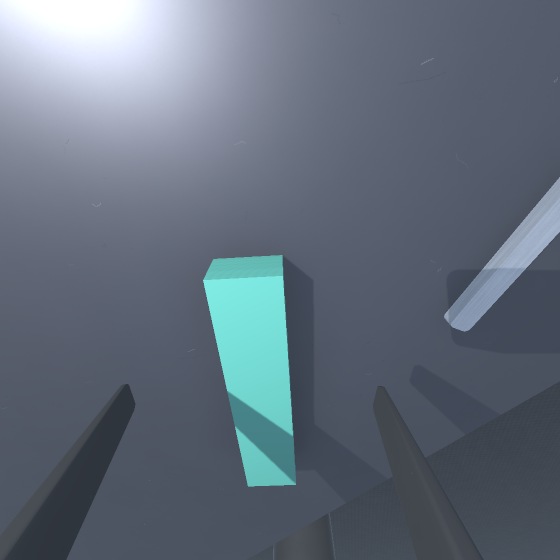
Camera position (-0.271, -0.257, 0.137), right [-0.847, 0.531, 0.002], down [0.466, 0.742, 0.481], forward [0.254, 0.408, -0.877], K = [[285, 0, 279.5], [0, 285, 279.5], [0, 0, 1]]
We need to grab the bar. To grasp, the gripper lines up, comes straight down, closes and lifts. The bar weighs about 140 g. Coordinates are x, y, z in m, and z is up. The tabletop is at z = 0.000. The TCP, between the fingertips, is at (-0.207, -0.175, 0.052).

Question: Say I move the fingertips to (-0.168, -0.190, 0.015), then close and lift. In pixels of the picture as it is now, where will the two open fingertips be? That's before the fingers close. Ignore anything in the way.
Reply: (92, 348) and (280, 349)

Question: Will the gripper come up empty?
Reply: Yes.
